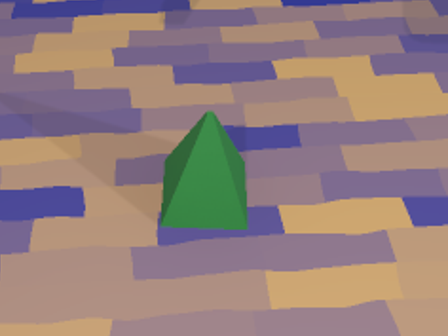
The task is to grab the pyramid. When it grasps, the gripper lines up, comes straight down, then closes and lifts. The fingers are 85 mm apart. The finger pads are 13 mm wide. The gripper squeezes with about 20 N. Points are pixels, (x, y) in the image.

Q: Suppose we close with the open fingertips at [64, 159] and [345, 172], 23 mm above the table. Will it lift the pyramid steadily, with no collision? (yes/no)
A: yes
